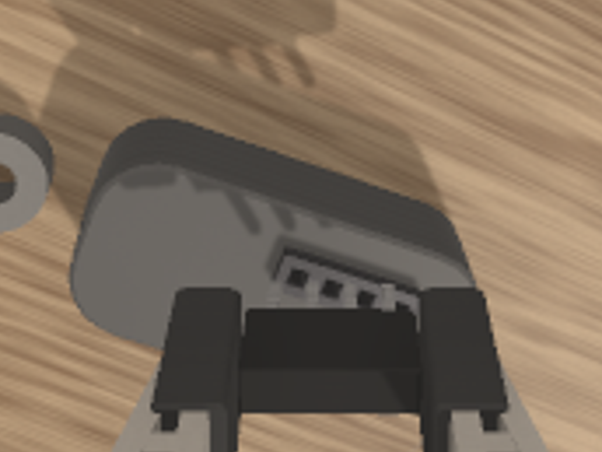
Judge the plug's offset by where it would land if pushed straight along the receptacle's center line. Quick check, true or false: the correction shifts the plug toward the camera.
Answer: False

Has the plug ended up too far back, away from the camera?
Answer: No

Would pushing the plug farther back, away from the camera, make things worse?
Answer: No

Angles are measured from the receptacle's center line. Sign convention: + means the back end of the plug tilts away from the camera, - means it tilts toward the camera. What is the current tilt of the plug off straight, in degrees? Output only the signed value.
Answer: -2

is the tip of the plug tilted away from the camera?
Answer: yes

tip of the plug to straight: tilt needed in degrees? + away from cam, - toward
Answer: -2°

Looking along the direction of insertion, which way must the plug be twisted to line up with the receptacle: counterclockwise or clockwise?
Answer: clockwise

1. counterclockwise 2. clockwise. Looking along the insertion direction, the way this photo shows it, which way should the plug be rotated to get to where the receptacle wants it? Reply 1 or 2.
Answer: 2

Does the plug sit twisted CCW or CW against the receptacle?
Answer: It sits twisted 22° CCW.

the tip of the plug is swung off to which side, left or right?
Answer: right

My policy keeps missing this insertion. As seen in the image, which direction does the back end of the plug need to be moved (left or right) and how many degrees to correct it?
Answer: Right, 4 degrees

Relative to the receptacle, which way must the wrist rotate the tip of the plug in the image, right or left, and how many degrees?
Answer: Left, 4 degrees

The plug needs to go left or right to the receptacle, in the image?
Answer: Right
